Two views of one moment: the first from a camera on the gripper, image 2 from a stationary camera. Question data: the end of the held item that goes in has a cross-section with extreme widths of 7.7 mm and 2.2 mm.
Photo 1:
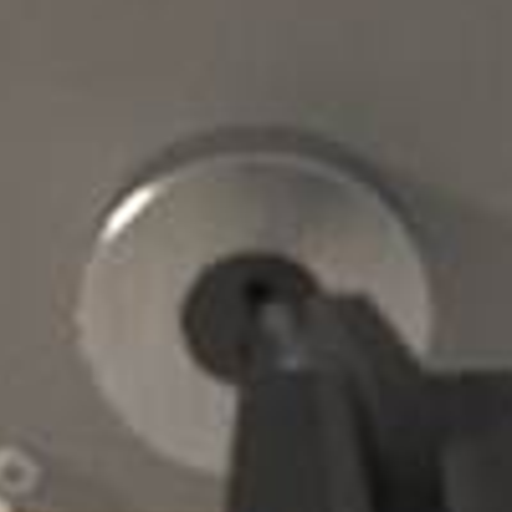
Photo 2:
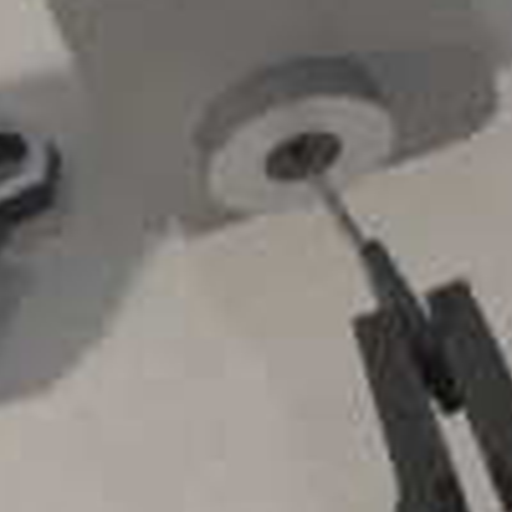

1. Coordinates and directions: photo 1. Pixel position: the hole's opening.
(256, 321)
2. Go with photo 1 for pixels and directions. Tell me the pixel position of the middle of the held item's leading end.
(256, 314)
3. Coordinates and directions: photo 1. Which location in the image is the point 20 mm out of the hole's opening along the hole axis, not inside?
(261, 430)
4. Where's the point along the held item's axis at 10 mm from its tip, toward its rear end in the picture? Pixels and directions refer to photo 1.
(276, 351)
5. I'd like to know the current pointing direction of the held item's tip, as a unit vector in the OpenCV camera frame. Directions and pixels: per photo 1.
[-0.15, -0.10, 0.98]
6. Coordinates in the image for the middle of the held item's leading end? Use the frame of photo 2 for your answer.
(302, 156)
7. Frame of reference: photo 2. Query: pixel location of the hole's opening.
(302, 156)
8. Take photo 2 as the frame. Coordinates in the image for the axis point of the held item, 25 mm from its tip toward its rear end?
(364, 254)
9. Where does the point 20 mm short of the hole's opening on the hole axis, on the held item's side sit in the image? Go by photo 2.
(338, 250)
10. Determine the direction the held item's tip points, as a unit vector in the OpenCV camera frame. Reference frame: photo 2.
[-0.53, -0.62, 0.58]
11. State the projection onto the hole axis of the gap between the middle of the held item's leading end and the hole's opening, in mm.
0.4 mm
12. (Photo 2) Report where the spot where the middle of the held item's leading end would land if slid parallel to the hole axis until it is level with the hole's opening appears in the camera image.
(301, 154)
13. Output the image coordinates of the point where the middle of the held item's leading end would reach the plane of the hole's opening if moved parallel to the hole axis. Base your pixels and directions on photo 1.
(255, 311)
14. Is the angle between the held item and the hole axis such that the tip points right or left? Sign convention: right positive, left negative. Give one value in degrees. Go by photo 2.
-9
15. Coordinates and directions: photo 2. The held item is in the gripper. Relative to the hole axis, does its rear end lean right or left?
right
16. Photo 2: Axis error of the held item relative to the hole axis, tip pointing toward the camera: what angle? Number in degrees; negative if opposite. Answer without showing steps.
-7
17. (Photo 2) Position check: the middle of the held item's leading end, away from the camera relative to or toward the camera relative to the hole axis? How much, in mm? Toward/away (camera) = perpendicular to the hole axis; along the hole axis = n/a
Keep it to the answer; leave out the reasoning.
toward, 0.9 mm
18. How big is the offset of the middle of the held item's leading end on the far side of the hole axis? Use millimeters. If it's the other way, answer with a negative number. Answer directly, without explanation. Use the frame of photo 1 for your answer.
-0.9
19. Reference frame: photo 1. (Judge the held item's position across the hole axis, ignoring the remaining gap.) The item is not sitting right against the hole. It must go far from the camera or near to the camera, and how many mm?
Far from the camera, by 0.9 mm.
